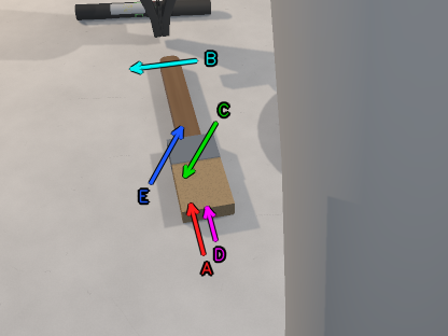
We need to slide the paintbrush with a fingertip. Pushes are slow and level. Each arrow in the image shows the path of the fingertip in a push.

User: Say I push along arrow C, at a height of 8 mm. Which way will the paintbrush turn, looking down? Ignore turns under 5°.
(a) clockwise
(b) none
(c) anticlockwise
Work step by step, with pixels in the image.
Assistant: The push goes from [216, 123] to [185, 176].
In the image, it goes mostly down.
The center of mass is at [188, 137].
The push's line passes right of the center of mass.
Pushing down, right of the center of mass, turns it clockwise.
Answer: a
